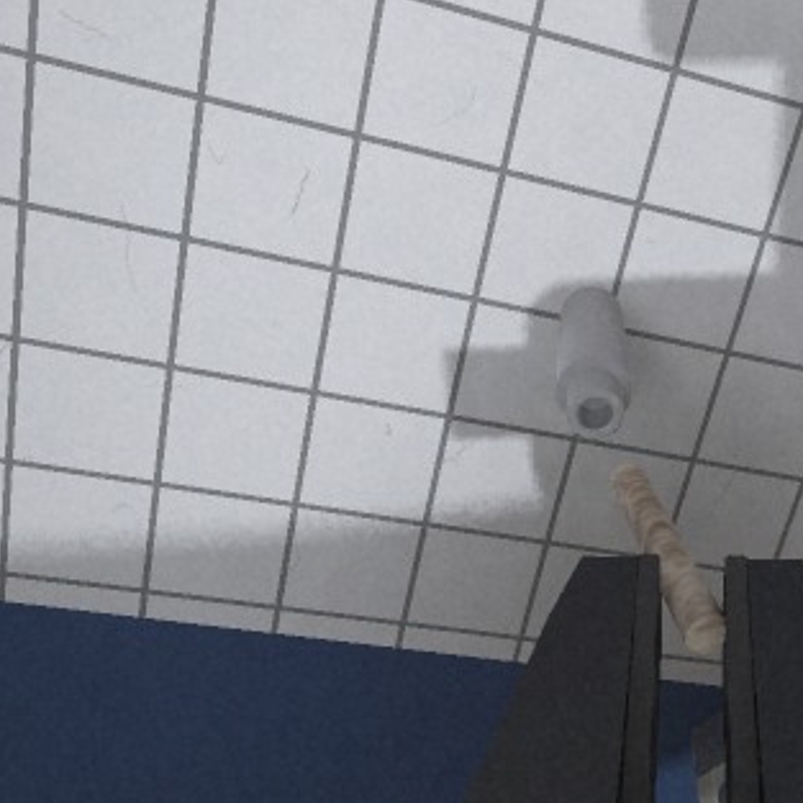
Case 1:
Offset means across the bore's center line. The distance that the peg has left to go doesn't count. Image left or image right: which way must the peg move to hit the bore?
Image left
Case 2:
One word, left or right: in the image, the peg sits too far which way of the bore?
right
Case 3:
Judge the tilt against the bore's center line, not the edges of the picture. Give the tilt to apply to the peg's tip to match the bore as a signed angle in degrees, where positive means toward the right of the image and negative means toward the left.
+13°
